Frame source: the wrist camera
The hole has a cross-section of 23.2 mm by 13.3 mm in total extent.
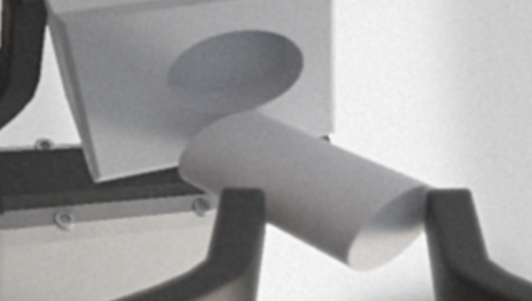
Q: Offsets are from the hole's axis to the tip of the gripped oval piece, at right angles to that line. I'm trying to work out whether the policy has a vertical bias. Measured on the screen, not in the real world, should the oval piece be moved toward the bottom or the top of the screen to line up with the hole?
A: Top
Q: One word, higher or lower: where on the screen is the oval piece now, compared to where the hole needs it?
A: lower
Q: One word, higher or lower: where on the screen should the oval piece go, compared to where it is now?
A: higher
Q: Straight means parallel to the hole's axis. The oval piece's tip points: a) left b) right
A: a
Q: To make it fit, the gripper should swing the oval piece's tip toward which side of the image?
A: Right
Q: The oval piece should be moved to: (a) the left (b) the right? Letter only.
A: b
